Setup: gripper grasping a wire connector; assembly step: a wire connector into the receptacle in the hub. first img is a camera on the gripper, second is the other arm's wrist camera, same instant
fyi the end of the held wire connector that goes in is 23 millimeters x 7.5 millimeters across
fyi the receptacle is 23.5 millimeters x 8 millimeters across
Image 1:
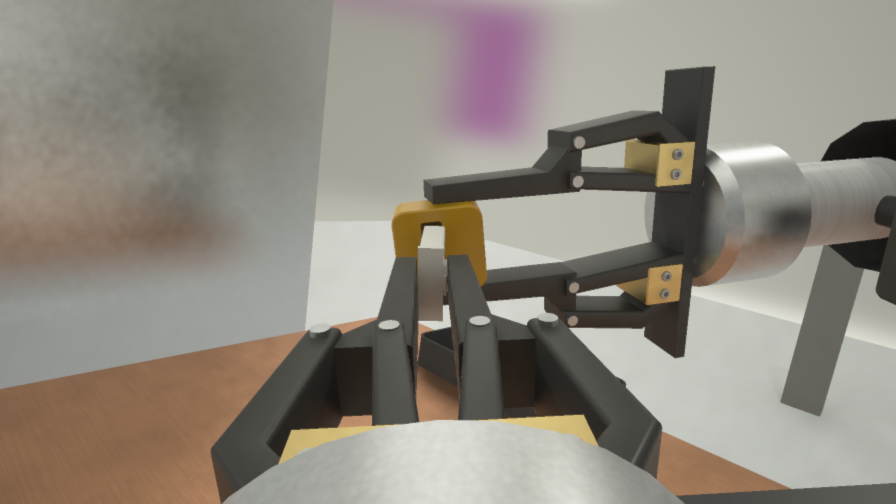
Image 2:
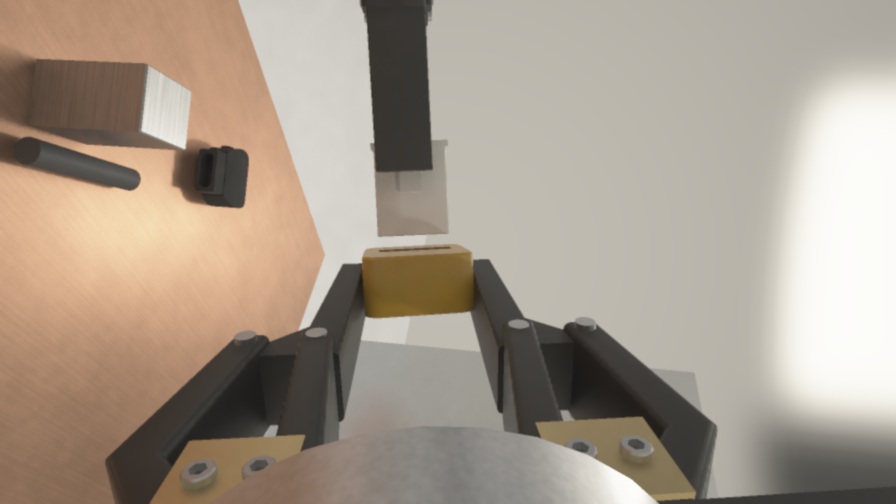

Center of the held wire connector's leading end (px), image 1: [434, 256]
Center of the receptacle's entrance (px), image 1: [434, 252]
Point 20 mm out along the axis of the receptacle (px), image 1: [435, 269]
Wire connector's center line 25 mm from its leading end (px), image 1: [431, 280]
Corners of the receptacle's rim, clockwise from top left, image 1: [420, 223], [441, 220], [447, 280], [426, 282]
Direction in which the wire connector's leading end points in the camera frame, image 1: [0.01, -0.30, 0.95]
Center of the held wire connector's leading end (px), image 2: [414, 235]
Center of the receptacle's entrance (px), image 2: [415, 249]
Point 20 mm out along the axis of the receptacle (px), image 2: [412, 187]
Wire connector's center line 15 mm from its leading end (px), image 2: [411, 189]
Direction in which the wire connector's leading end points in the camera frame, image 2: [0.05, 1.00, 0.04]
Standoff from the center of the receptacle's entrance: 4.6 mm
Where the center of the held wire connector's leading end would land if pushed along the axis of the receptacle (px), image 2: [414, 249]
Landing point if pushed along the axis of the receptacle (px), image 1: [434, 252]
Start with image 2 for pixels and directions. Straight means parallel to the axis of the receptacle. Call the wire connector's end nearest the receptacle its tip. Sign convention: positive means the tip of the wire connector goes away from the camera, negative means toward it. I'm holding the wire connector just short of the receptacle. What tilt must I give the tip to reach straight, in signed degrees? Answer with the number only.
3
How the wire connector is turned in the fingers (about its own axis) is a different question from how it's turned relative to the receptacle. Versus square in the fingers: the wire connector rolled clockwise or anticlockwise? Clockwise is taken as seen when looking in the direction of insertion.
Clockwise
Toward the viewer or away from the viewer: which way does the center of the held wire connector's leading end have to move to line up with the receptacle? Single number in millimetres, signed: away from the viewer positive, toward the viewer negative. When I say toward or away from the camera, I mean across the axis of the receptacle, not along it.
0.0
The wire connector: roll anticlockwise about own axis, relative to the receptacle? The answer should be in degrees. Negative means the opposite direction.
-7
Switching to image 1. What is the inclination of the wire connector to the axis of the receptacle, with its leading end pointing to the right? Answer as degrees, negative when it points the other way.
3
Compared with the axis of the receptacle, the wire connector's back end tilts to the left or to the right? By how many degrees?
Left, 3°
